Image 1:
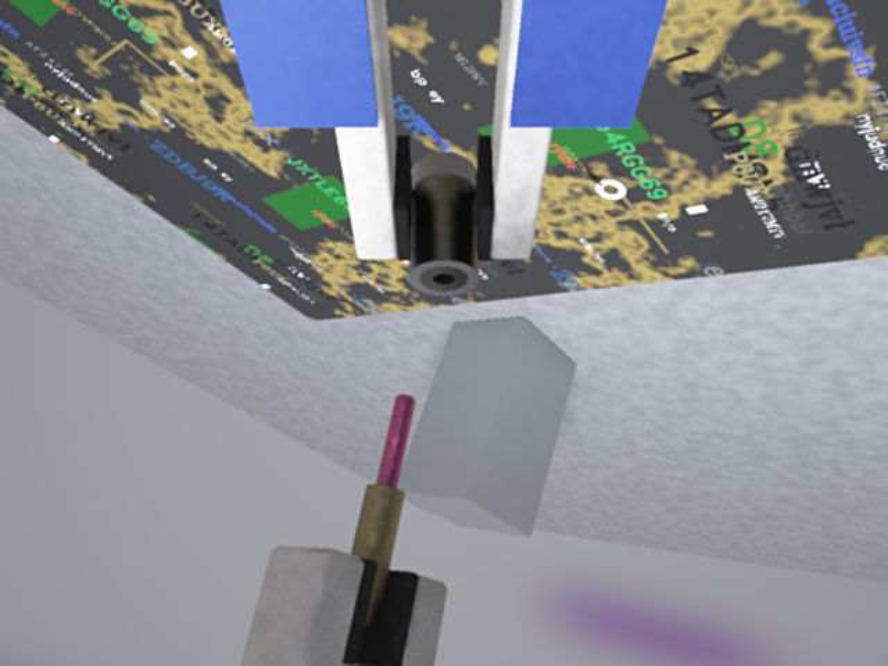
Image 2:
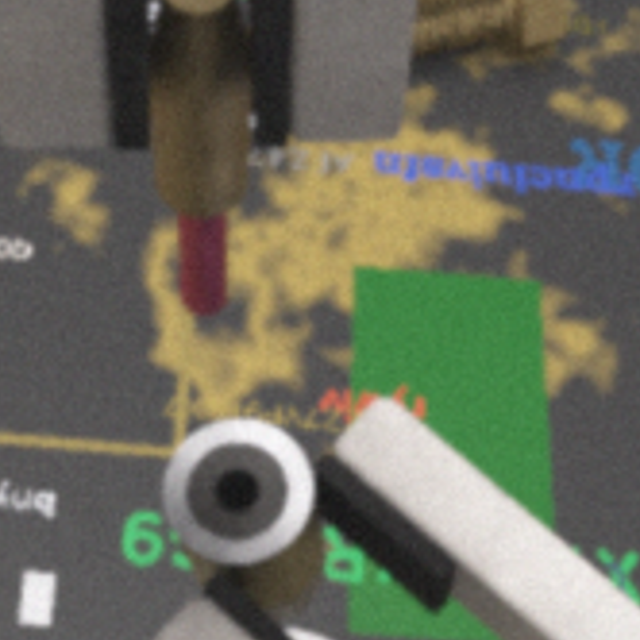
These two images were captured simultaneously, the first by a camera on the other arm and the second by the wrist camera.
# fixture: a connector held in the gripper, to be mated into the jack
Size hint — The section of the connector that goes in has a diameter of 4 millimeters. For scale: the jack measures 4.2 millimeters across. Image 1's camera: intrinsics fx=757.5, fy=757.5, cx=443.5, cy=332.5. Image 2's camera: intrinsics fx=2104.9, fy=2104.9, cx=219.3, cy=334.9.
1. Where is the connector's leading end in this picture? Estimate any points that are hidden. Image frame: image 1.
(406, 396)
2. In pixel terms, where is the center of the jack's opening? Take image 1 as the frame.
(443, 278)
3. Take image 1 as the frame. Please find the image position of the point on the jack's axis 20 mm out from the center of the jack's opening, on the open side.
(443, 374)
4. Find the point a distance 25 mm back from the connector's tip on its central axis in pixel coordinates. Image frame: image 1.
(377, 528)
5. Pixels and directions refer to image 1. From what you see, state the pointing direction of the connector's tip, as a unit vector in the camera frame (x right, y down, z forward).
[0.19, -0.90, 0.40]
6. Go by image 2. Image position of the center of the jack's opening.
(237, 490)
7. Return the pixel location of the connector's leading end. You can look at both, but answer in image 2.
(204, 299)
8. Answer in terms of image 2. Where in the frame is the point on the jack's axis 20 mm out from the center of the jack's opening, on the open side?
(214, 422)
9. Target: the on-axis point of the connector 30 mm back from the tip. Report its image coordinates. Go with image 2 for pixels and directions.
(200, 83)
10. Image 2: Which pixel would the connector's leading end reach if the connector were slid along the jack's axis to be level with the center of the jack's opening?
(229, 383)
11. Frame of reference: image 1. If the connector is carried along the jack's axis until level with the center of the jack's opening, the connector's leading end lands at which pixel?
(408, 297)
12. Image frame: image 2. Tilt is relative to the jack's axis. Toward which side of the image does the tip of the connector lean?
Left
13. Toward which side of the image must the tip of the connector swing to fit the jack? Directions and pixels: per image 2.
Right
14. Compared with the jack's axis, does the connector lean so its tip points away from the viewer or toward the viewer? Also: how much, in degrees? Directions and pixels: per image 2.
toward, 7.3°
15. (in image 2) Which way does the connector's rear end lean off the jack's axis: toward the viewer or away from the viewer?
away
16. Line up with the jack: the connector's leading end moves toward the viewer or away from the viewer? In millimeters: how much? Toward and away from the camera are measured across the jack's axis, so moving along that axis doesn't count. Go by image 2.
toward, 10 mm
